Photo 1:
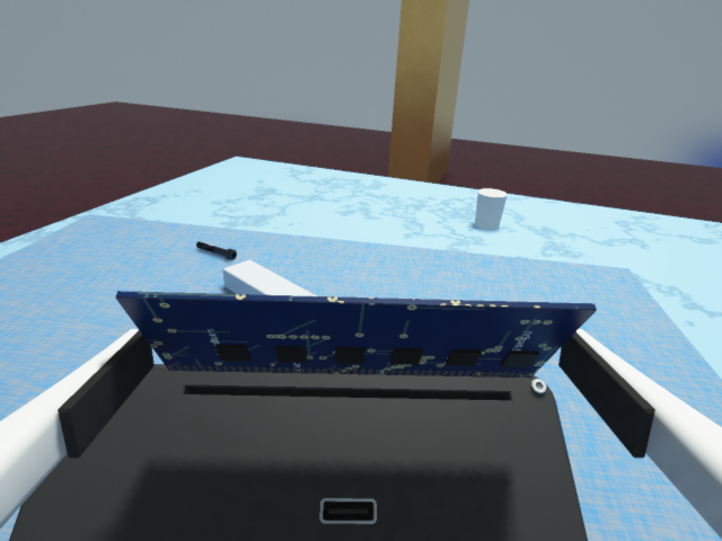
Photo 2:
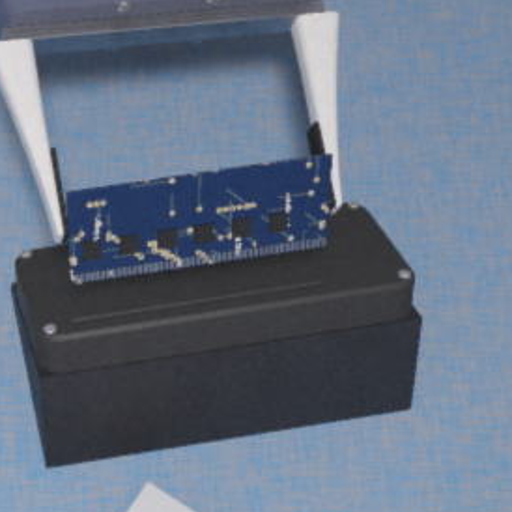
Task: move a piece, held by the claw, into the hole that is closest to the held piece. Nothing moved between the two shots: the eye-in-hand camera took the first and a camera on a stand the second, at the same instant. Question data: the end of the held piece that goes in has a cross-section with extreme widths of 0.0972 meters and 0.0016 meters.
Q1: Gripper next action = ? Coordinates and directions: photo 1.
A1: It's lined up and straight, so push it straight in.

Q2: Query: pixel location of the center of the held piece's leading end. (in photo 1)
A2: (352, 371)

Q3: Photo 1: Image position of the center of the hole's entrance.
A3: (349, 393)

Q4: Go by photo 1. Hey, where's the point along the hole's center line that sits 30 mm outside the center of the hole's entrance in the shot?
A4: (354, 352)

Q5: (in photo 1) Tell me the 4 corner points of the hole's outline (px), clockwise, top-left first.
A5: (190, 386), (503, 392), (505, 400), (189, 394)

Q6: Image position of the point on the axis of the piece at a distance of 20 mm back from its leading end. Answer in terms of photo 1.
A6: (356, 339)

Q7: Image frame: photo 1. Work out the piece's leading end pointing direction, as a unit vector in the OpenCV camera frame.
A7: [-0.05, 0.55, 0.84]

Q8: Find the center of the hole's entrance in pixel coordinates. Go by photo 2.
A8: (199, 302)

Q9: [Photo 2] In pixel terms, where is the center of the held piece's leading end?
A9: (199, 264)

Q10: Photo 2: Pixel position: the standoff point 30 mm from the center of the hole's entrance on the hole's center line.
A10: (199, 235)

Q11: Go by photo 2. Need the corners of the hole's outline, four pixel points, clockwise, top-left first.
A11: (76, 319), (318, 282), (320, 285), (78, 323)

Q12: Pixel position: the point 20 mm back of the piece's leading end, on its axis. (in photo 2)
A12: (199, 217)

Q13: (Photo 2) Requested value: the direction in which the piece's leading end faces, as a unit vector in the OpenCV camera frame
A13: [0.08, 0.80, 0.59]

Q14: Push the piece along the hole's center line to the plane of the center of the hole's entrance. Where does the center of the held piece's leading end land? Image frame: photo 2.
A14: (198, 302)

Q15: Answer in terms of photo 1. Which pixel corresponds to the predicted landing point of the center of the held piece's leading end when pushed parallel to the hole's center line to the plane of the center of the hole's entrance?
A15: (350, 393)

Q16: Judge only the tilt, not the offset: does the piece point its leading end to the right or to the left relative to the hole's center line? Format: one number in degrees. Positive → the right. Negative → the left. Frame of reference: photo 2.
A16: 0
